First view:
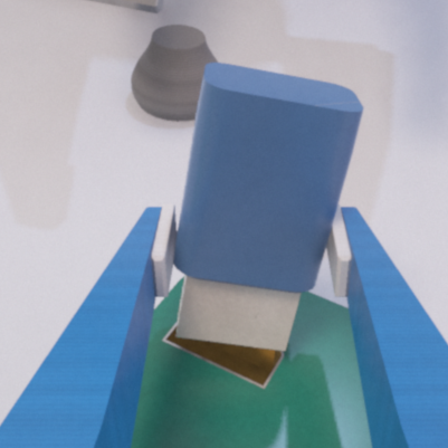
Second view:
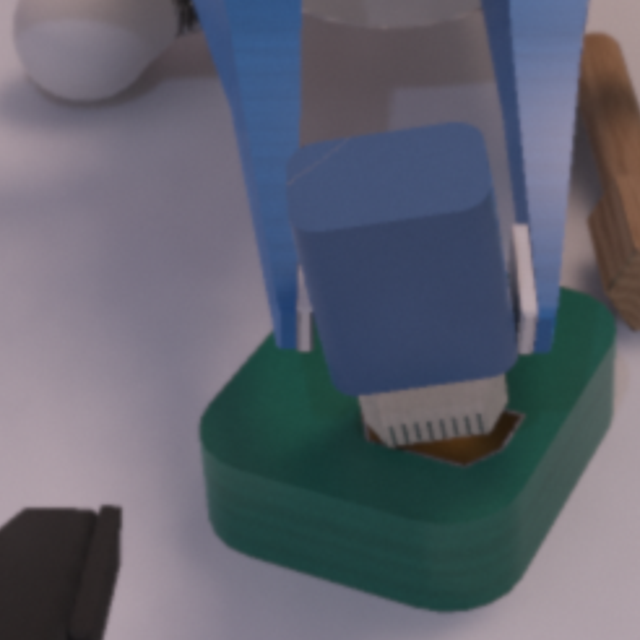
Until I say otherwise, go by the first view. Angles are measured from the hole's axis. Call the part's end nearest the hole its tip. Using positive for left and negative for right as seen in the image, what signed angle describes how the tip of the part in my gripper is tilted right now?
6°
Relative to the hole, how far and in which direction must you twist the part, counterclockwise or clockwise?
Twist it 27° clockwise.
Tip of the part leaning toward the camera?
Yes
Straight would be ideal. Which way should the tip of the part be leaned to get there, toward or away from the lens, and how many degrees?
Away from the lens, 14°
